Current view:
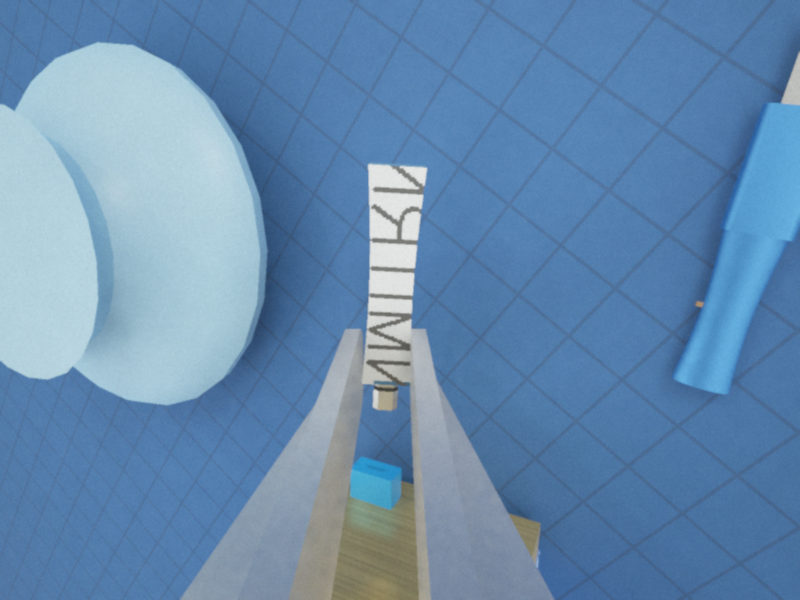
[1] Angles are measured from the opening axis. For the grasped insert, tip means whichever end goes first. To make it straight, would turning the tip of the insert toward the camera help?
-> Yes
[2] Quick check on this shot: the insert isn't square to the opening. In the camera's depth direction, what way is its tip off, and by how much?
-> Away from the camera, 8°
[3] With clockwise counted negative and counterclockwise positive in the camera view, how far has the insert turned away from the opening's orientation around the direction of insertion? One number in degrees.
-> +25°
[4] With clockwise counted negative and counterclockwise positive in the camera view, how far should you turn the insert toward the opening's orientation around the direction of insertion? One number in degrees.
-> -25°
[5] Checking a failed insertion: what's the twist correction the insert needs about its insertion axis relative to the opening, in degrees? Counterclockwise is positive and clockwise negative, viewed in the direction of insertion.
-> -25°
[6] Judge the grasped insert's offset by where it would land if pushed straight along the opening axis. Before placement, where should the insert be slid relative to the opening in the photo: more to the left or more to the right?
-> It should be slid more to the left.
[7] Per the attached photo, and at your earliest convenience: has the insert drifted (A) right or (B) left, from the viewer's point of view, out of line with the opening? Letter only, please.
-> A
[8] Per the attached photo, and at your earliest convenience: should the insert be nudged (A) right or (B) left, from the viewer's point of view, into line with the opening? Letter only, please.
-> B
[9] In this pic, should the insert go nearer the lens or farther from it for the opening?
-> Farther
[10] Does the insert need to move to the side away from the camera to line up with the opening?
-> Yes
